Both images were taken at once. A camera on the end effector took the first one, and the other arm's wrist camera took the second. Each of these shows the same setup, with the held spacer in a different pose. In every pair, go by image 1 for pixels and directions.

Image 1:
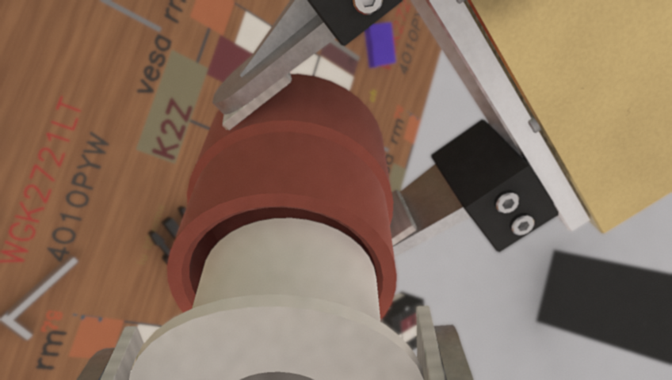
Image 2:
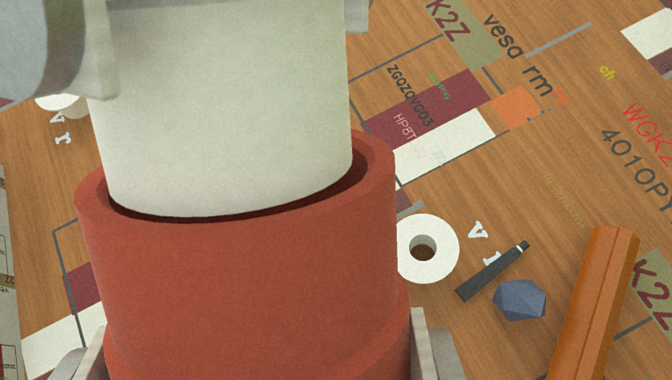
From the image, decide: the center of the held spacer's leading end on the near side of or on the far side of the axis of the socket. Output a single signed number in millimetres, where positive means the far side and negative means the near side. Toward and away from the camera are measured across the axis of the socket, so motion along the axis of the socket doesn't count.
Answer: 0
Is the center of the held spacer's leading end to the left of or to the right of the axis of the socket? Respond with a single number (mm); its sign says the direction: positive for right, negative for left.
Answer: 1
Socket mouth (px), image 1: (283, 285)

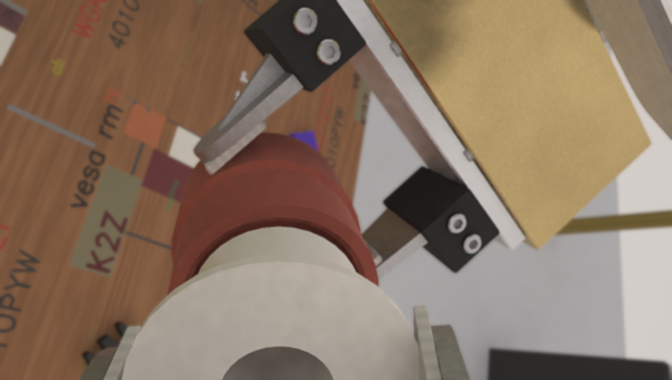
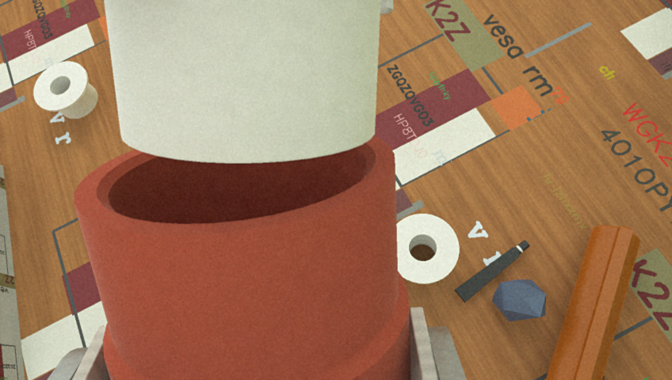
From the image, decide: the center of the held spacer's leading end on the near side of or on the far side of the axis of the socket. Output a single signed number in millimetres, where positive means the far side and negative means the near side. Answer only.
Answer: -3
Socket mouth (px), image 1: (277, 301)

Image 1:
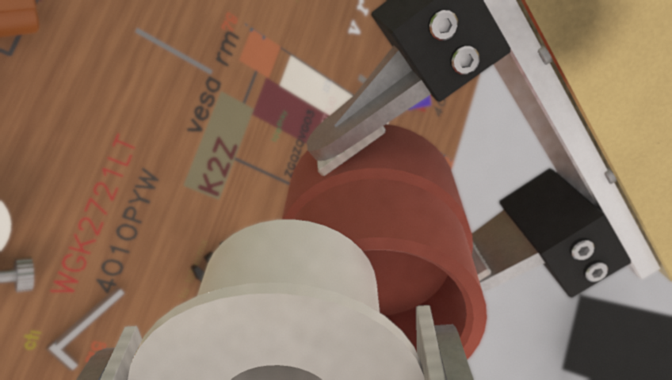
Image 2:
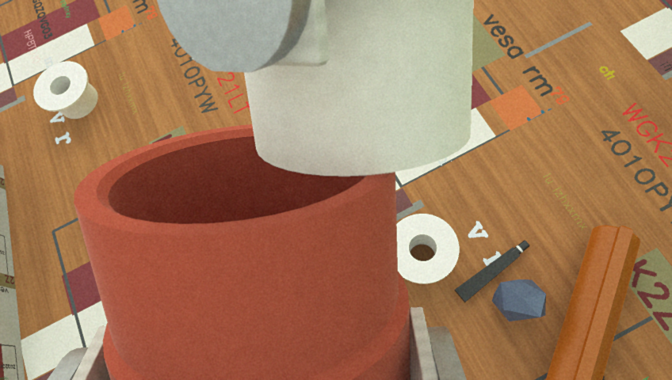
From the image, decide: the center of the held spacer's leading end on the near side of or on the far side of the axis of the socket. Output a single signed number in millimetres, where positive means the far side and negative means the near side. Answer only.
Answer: -8
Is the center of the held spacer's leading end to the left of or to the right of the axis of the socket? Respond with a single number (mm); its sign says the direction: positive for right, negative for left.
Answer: -17
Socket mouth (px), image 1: (377, 324)
